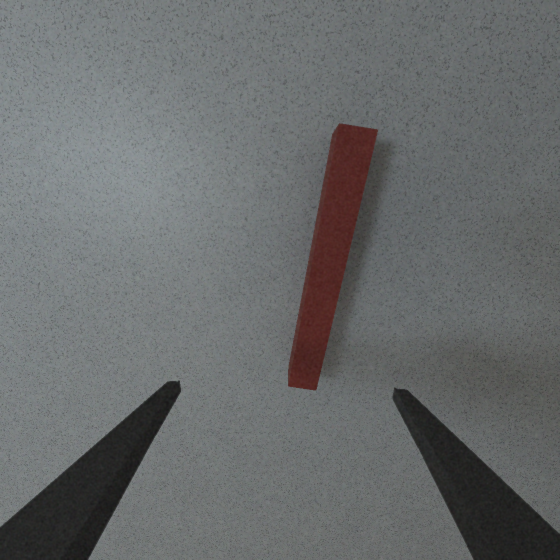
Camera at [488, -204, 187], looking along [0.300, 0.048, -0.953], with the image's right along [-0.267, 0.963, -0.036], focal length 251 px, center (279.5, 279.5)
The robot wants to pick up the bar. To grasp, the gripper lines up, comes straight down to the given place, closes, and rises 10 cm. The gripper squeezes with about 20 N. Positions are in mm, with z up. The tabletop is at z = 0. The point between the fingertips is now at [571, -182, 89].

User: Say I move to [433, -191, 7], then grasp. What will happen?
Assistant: The fingers miss it, and close on air.

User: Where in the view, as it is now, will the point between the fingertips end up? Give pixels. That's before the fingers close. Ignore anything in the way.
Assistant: [335, 115]

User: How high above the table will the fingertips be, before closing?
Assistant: 7 mm

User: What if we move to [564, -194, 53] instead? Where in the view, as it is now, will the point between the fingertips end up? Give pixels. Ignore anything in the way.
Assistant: [270, 332]

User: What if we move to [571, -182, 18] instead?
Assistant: [286, 321]

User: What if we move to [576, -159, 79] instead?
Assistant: [324, 393]

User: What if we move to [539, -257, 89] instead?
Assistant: [136, 287]

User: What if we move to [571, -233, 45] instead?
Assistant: [208, 319]

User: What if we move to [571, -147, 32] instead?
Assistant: [334, 343]

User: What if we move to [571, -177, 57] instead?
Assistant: [294, 352]

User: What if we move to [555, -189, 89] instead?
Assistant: [281, 358]
